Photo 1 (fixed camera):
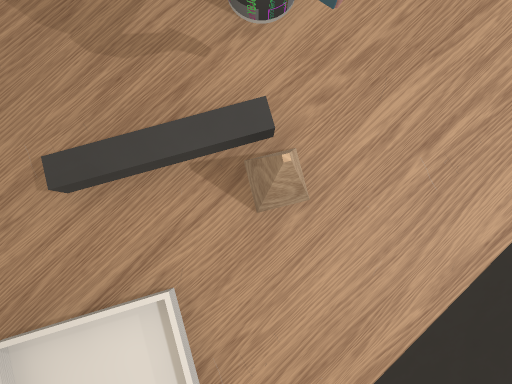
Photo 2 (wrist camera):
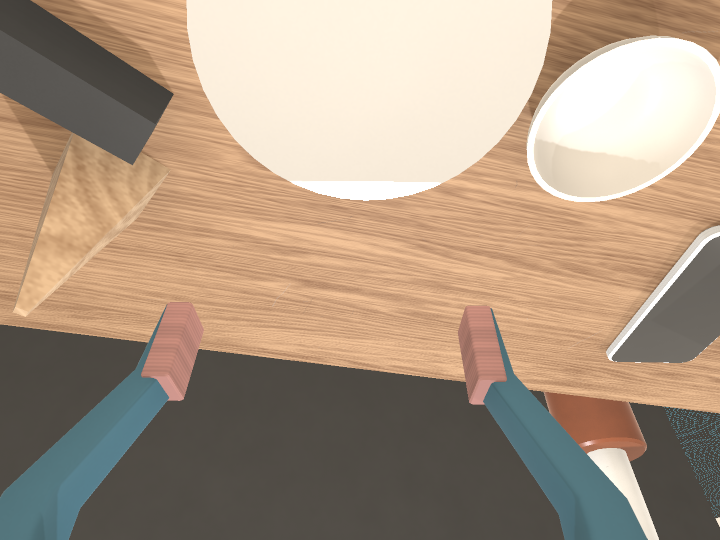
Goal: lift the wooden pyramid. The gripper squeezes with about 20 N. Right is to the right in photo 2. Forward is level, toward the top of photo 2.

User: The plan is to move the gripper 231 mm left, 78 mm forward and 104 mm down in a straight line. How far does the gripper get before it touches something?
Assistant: About 238 mm
